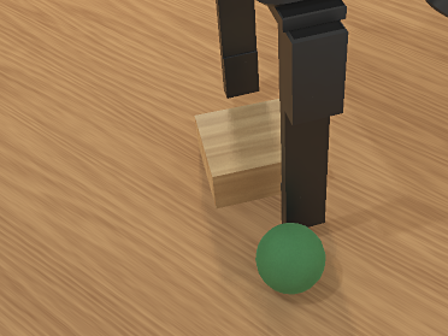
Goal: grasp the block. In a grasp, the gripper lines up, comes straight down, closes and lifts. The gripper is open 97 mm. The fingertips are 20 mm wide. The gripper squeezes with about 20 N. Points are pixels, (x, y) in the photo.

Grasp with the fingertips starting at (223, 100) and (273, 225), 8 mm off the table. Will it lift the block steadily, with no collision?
Yes.
